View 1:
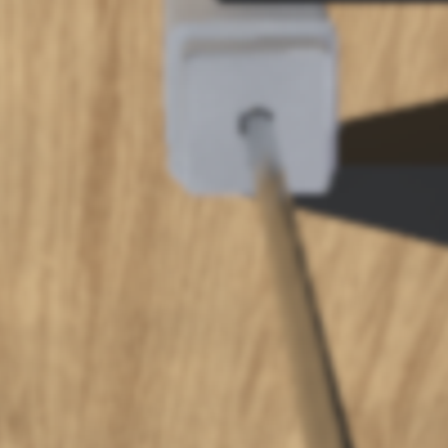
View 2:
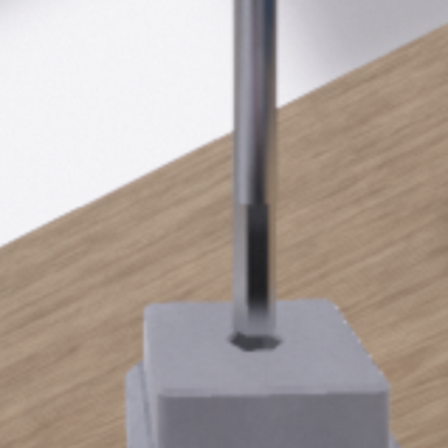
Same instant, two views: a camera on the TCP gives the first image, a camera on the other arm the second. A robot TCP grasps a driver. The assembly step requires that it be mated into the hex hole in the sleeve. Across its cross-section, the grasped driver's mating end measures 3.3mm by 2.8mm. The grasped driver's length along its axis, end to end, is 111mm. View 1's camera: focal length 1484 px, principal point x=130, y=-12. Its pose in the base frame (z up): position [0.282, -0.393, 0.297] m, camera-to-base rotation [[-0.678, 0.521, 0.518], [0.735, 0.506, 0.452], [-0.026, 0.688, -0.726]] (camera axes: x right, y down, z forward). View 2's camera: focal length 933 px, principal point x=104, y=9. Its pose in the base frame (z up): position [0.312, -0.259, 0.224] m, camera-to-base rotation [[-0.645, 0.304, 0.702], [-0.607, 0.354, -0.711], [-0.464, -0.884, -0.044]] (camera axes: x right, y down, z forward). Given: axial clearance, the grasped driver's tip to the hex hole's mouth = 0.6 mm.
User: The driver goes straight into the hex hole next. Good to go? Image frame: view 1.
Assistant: Yes. It's lined up and straight, so guide it straight in.
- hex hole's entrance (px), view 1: x=257, y=124
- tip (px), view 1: x=257, y=127
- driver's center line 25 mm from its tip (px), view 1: x=281, y=234
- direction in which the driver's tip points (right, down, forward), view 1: [0.00, -0.29, 0.96]
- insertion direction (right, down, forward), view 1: [0.00, -0.29, 0.96]
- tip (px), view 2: x=254, y=330
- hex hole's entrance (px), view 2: x=254, y=339
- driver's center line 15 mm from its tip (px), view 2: x=254, y=131
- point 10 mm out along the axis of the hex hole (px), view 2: x=254, y=207
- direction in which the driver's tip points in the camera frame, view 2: [0.01, 1.00, 0.08]
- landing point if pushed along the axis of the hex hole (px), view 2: x=254, y=339
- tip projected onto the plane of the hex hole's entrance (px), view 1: x=257, y=124
